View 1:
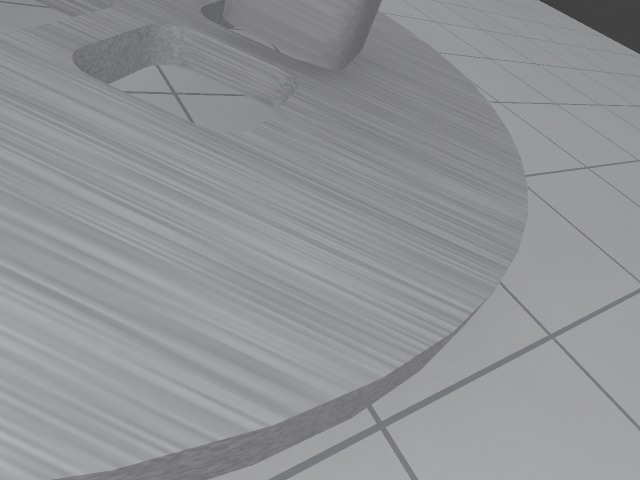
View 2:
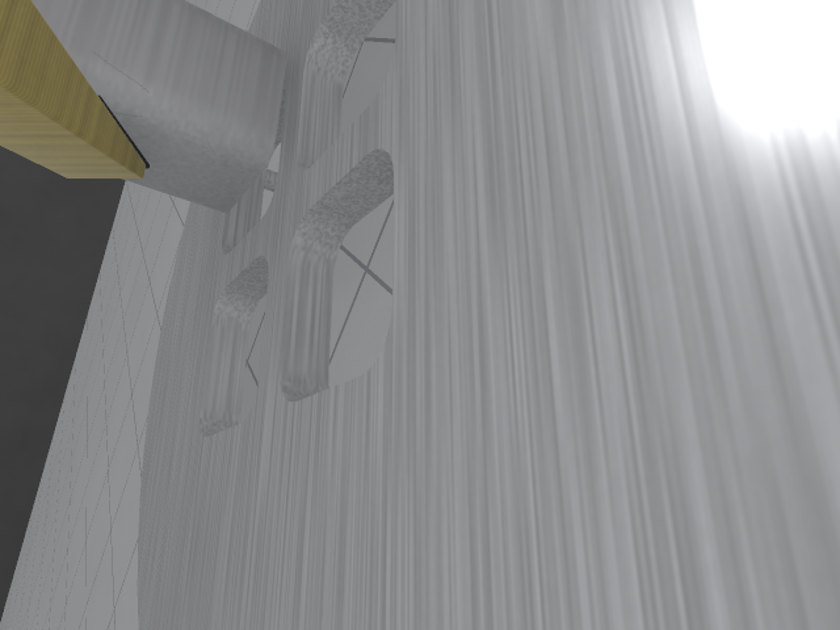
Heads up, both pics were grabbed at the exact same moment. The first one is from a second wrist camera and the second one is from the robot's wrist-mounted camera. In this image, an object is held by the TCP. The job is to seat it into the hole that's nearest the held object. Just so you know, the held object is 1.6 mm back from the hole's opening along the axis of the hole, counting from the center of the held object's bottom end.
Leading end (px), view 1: (298, 31)
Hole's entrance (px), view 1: (279, 25)
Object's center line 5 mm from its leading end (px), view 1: (305, 6)
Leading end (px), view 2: (253, 134)
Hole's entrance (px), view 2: (251, 171)
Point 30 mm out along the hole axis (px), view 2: (68, 107)
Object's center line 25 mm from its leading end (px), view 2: (103, 72)
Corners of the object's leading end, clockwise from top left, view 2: (289, 39), (273, 158), (220, 221), (238, 116)
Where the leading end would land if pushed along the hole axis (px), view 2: (262, 138)
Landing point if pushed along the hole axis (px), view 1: (296, 39)
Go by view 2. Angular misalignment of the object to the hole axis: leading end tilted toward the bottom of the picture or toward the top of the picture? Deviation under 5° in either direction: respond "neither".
neither
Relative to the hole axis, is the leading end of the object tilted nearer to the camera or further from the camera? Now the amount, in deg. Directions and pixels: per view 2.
Nearer, 1°
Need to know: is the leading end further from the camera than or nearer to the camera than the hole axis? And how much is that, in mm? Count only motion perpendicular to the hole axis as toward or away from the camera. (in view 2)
Nearer, 0.1 mm
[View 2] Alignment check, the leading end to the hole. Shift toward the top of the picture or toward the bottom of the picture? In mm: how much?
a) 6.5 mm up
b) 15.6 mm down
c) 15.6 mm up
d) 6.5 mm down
d
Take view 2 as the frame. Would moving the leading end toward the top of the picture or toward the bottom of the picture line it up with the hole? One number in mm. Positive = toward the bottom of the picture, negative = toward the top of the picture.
6.5
